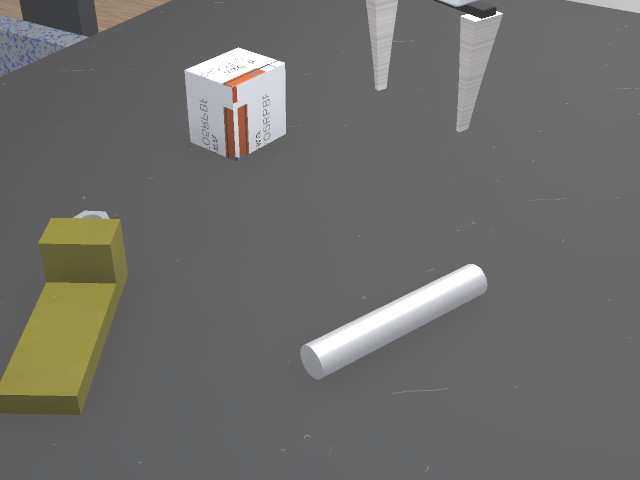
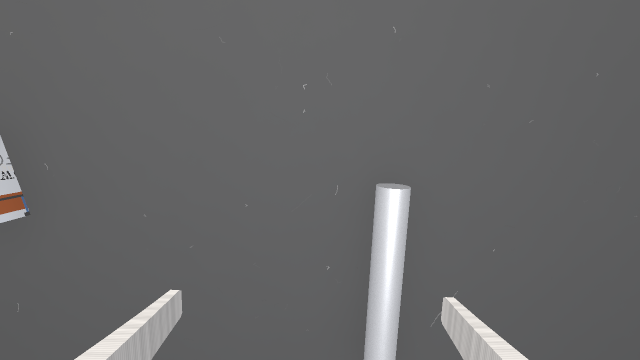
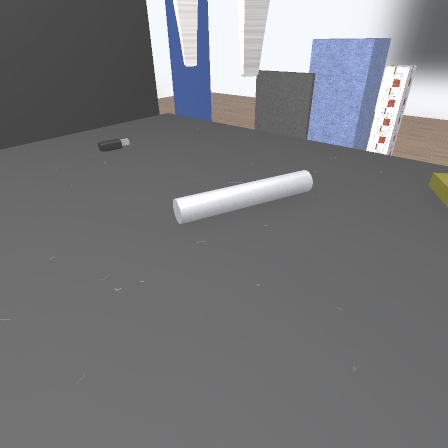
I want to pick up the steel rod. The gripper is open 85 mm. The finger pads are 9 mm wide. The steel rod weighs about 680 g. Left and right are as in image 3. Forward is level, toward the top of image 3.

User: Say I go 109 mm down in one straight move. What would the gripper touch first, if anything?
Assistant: Nothing
